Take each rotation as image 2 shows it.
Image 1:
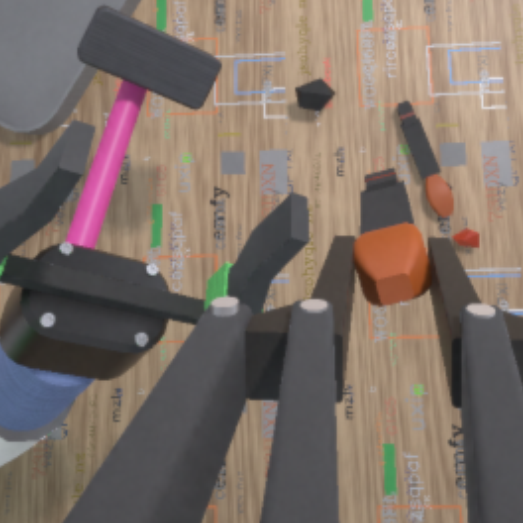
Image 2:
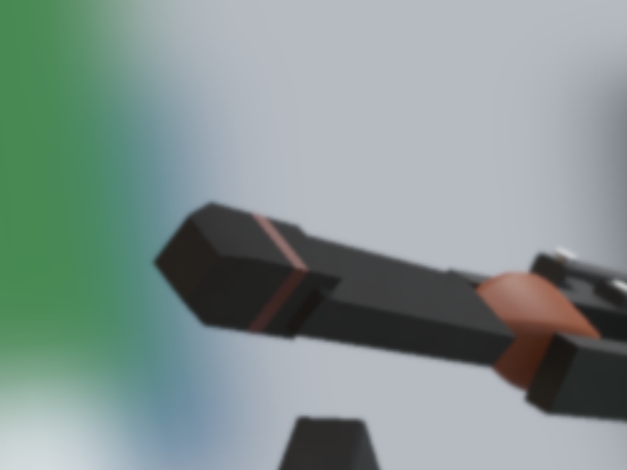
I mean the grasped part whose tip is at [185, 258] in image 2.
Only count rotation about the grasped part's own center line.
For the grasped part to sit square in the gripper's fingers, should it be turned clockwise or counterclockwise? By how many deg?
counterclockwise, 15°
